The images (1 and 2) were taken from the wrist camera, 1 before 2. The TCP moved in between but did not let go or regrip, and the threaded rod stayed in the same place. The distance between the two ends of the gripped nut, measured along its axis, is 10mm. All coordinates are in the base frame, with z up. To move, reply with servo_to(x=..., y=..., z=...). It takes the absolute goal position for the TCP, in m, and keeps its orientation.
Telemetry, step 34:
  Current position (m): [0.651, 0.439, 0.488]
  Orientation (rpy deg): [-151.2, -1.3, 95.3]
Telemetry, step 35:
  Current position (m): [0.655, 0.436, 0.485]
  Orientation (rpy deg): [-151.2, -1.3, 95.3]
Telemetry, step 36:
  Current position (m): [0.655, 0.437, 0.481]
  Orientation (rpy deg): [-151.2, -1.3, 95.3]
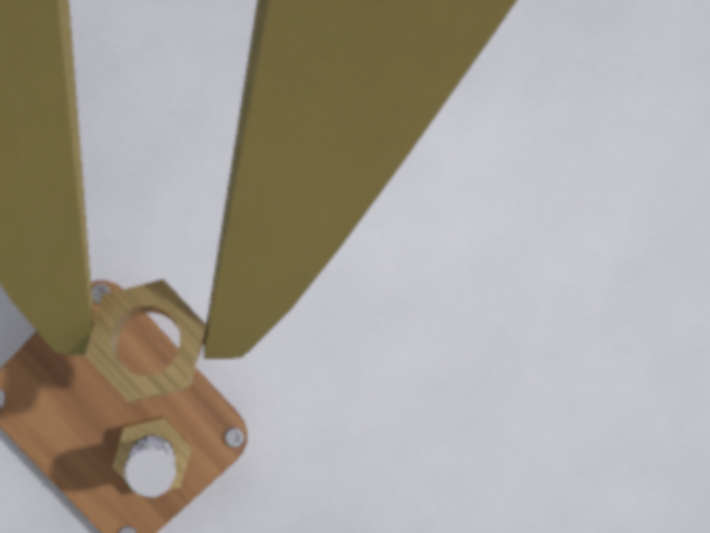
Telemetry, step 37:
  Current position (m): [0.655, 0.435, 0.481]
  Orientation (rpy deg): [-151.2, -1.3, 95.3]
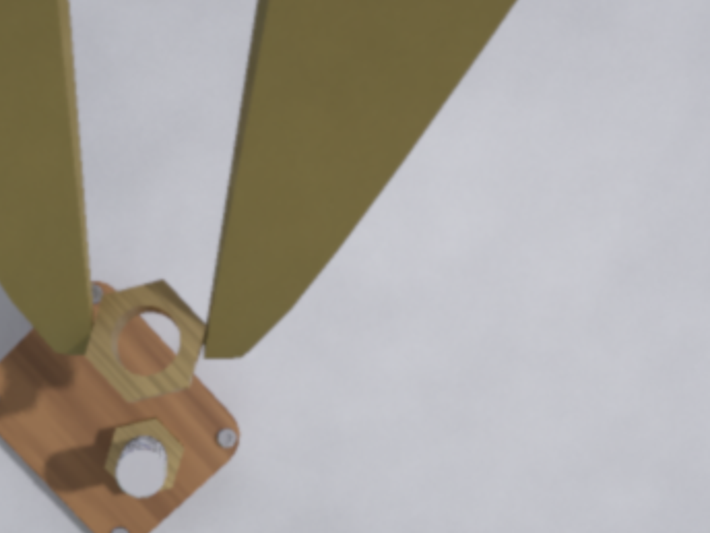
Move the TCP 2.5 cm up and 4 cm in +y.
servo_to(x=0.655, y=0.475, z=0.506)
